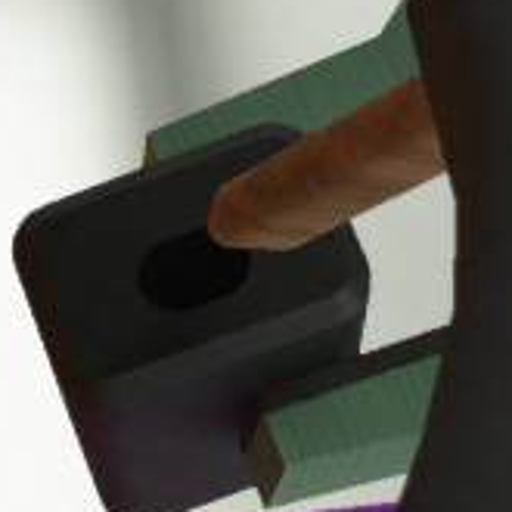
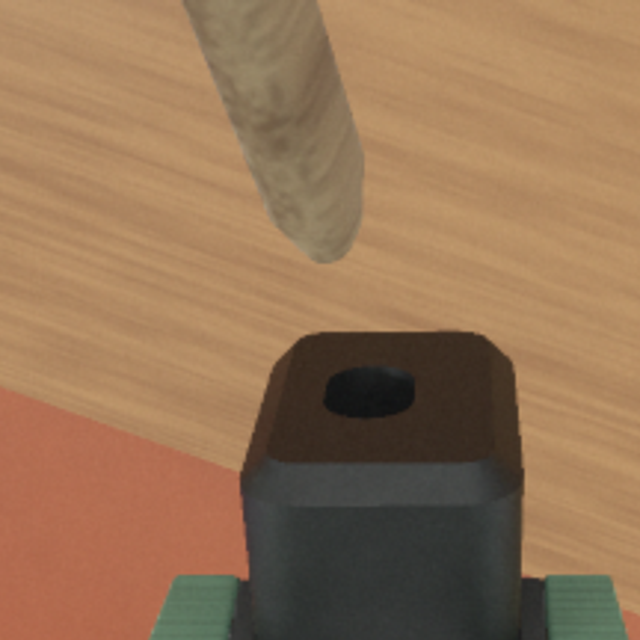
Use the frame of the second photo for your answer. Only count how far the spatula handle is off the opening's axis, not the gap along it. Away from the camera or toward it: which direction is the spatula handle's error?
Toward the camera.

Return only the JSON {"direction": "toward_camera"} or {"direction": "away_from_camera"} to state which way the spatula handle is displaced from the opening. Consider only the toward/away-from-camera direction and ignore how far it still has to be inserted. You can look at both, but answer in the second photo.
{"direction": "toward_camera"}

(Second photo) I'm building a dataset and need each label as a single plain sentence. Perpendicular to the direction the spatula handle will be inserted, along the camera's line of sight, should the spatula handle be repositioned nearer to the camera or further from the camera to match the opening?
It should be repositioned further from the camera.

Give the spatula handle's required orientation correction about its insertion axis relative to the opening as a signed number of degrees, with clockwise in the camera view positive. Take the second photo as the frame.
-19°

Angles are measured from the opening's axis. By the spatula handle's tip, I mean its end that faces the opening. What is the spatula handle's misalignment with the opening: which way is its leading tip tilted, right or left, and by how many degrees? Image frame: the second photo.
Right, 13 degrees

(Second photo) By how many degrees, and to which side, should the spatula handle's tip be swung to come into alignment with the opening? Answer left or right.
13 degrees, left

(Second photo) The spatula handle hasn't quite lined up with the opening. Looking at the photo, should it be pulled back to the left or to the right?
It should be pulled back to the right.

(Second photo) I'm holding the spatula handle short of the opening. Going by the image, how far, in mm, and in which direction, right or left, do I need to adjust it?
1.8 mm, right

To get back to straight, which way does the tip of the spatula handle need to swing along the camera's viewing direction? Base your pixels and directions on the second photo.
Toward the camera

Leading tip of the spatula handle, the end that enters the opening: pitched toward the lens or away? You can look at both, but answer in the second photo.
Away

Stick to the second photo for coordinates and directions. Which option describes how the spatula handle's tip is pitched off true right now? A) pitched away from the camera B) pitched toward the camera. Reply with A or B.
A
